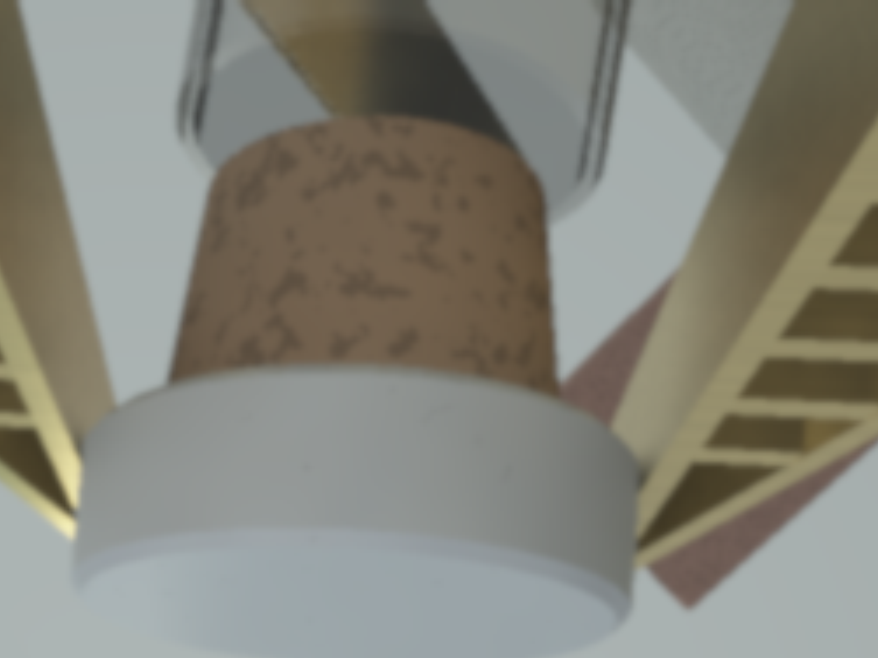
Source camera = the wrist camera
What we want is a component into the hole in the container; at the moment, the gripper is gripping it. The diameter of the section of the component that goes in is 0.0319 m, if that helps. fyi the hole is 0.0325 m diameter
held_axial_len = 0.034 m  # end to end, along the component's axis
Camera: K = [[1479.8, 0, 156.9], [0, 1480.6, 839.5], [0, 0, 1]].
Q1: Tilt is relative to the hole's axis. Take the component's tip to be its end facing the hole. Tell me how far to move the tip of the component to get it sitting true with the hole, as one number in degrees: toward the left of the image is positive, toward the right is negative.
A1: -5°

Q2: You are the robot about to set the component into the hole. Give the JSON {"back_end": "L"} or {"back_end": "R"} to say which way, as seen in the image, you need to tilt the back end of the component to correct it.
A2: {"back_end": "L"}
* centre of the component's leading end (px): (373, 208)
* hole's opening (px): (385, 150)
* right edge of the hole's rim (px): (582, 177)
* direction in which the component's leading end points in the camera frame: [0.08, -0.99, 0.06]
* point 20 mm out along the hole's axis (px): (346, 385)
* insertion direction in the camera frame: [0.17, -0.98, 0.05]
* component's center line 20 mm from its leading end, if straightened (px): (333, 444)
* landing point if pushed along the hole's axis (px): (383, 150)
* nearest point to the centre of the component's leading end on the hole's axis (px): (375, 209)
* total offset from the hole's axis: 0.2 mm
